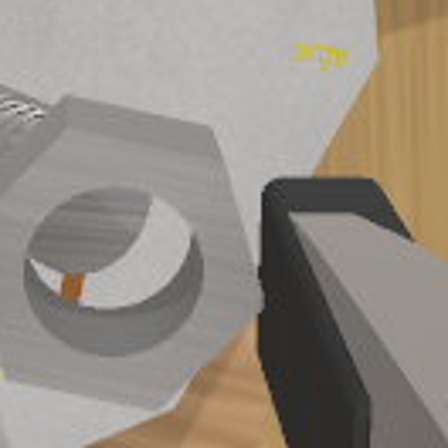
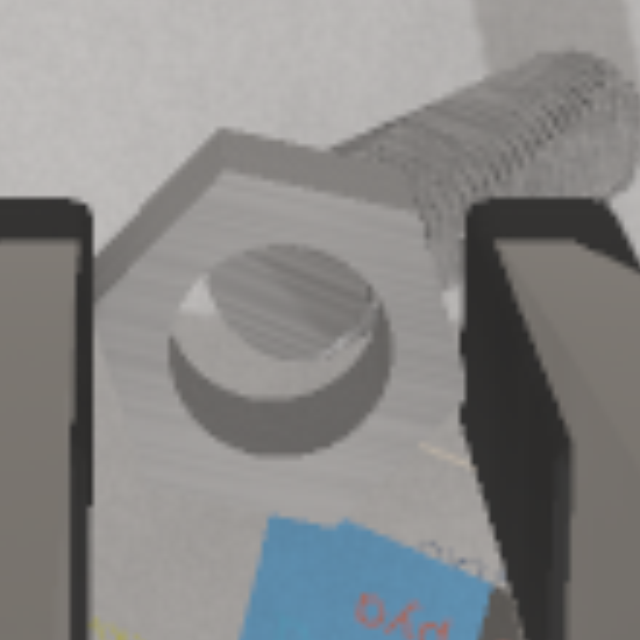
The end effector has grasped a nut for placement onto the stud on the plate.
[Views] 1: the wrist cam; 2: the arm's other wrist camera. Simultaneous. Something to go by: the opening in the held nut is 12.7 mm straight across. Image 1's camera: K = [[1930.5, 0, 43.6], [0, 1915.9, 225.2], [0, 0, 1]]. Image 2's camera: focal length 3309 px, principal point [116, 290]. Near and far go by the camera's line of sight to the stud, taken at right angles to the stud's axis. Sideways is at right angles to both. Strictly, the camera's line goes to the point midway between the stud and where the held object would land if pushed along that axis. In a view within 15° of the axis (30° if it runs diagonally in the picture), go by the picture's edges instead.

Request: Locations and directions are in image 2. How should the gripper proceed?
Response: Swing the nut's rear end 16.4 deg toward the top of the picture and 26.0 deg to the far side, pivoting on its leading end. Shift the nut 1.2 mm toward the top of the picture and 1.8 mm to the far side. Then slide it straight on.
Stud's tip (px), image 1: [92, 206]
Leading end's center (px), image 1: [107, 229]
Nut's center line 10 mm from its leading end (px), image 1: [113, 272]
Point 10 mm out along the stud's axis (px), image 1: [164, 242]
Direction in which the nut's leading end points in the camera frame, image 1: [-0.01, -0.30, 0.95]
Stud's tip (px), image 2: [283, 271]
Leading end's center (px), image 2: [272, 298]
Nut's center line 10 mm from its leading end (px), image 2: [280, 351]
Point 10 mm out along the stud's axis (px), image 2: [204, 311]
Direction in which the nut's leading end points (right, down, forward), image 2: [0.00, -0.29, 0.96]
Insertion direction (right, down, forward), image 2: [0.51, -0.23, 0.83]
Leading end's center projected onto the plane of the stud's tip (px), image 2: [315, 277]
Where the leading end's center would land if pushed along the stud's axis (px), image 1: [69, 209]
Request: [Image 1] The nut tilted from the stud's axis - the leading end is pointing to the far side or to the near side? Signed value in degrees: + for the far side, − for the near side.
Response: 27.2
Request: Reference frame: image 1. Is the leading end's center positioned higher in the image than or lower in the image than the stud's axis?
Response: Lower
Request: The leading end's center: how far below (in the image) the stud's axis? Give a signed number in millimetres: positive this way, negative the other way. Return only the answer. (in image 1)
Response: 1.1
